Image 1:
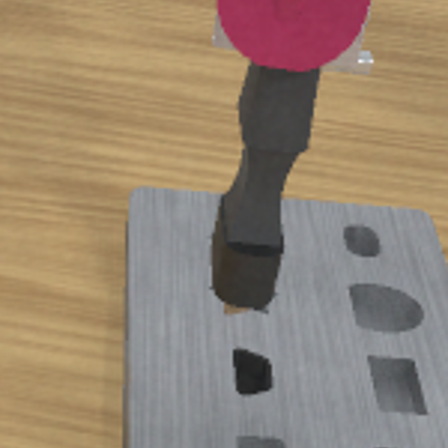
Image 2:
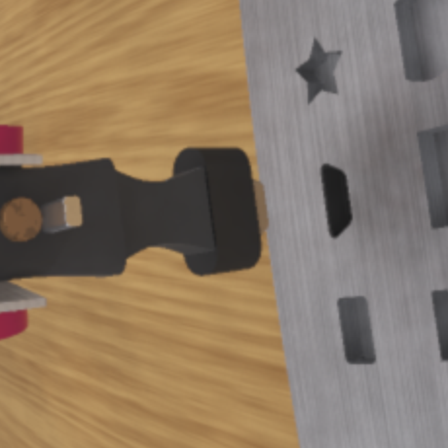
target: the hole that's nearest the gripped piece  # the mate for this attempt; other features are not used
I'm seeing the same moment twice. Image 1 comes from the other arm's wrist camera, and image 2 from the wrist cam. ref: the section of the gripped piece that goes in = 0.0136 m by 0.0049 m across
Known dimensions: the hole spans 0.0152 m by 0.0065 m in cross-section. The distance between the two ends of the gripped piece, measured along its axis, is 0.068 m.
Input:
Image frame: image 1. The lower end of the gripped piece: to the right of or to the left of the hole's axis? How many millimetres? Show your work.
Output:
Tip at (235, 297), hole at (253, 372)
Gap along the axis ≈ 16.5 mm
Pushed straight in, it lands at (222, 369)
Its miss has a component of 30.5 px to the left
Scale that way ≈ 5.2 px/mm
Offset = 30.5 / 5.2 = 5.9 mm
Answer: Left, 5.9 mm

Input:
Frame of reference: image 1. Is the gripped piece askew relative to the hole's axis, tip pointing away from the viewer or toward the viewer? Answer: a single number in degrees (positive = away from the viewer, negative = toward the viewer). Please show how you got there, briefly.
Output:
If it were straight, the gripped piece would be seen about 59° from end-on
It's seen about 58° from end-on
Its tail end leans 59 - 58 = 1° toward the viewer, so its tip points away from the viewer
Answer: 1
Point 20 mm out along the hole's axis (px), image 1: (270, 284)
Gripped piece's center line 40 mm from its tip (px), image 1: (277, 99)
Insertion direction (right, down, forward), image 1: [-0.05, 0.78, 0.62]
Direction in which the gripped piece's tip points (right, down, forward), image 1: [-0.08, 0.78, 0.63]
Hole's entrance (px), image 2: (336, 199)
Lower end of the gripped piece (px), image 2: (258, 206)
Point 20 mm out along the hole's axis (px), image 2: (264, 203)
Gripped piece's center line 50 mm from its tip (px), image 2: (25, 223)
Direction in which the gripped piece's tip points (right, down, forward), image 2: [0.61, -0.02, 0.79]
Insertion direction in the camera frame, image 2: [0.63, -0.02, 0.77]
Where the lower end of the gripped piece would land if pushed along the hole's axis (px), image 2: (317, 203)
